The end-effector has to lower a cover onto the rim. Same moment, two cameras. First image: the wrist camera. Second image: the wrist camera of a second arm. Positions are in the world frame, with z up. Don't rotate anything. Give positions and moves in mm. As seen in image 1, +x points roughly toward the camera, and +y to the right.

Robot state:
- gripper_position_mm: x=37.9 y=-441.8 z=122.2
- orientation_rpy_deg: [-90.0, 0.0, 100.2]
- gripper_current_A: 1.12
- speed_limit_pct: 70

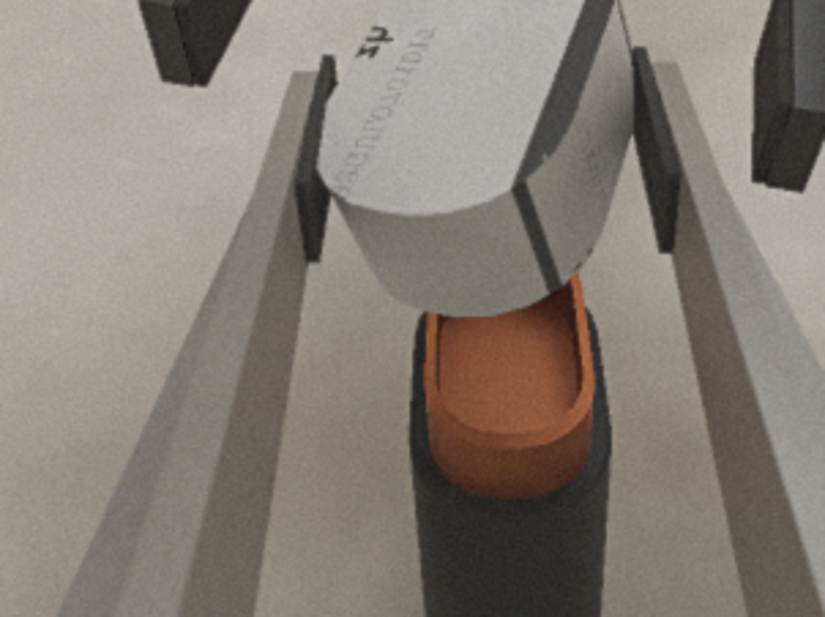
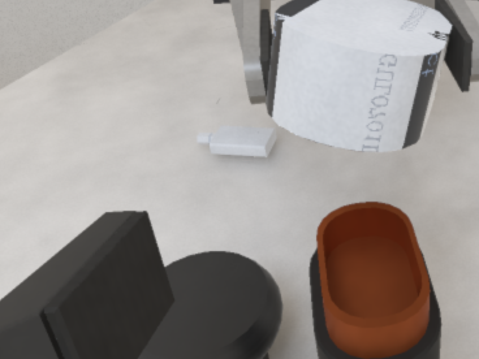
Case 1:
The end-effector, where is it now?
x=37.9 y=-441.8 z=122.2
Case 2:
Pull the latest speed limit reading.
70%
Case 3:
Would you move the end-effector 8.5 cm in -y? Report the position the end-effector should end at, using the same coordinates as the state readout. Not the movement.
x=37.9 y=-526.8 z=122.2
